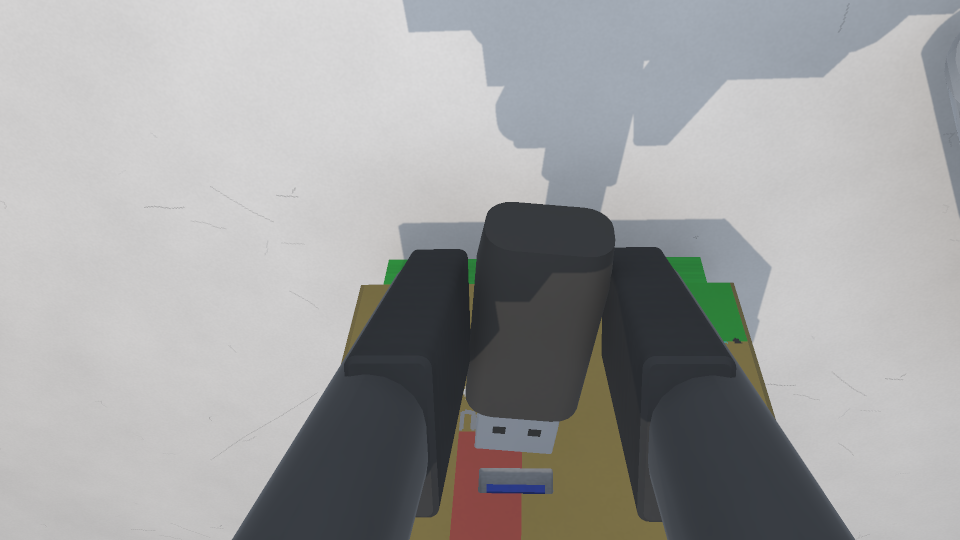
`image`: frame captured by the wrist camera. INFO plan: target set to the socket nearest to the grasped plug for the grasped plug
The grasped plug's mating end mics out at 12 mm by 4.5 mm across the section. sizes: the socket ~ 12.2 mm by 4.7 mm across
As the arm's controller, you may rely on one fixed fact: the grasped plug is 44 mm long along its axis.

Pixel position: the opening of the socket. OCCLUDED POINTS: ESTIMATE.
(515, 480)
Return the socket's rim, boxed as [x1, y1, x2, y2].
[477, 467, 553, 494]
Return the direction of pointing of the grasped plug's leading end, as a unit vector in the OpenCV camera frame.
[-0.06, 0.71, 0.70]
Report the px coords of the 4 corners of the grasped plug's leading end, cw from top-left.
(475, 424), (551, 430), (551, 455), (474, 448)
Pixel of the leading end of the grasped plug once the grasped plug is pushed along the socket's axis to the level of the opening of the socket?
(514, 473)
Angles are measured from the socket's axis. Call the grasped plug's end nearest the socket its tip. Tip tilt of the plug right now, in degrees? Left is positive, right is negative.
+7°
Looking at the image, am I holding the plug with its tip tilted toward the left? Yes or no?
Yes
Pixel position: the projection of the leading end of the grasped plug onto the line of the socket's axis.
(514, 446)
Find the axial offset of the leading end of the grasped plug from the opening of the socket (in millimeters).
9.6
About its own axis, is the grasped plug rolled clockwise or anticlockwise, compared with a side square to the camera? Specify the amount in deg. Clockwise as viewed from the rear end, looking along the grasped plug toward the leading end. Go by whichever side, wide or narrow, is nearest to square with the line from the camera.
7 degrees anticlockwise
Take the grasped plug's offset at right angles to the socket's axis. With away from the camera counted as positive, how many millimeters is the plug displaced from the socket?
1.4 mm
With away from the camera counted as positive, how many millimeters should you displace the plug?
-1.4 mm
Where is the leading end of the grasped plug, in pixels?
(513, 439)
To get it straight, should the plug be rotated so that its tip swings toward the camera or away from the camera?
Toward the camera
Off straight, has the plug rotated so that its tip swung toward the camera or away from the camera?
Away from the camera
